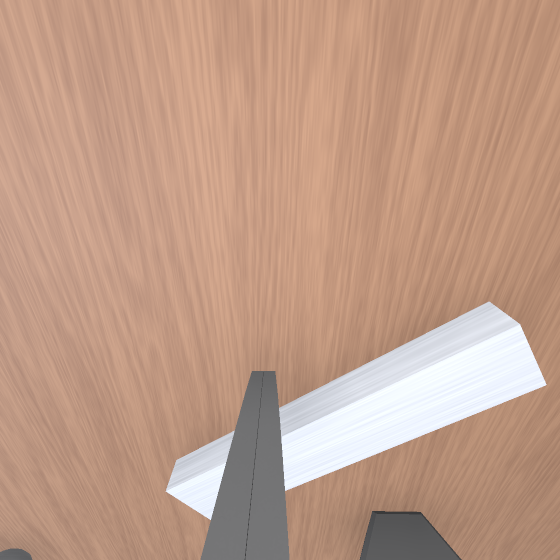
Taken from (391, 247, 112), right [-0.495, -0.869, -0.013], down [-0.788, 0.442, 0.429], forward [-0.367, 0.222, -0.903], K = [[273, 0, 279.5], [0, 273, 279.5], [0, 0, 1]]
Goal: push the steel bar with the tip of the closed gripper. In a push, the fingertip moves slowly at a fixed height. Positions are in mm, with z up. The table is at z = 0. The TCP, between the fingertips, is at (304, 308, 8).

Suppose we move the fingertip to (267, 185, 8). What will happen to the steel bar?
It slides, and turns clockwise by about 10° (seen from above).

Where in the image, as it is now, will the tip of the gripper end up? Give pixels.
(531, 337)

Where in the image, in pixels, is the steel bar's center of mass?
(326, 429)

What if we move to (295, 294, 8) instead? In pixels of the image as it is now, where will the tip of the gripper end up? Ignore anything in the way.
(294, 381)
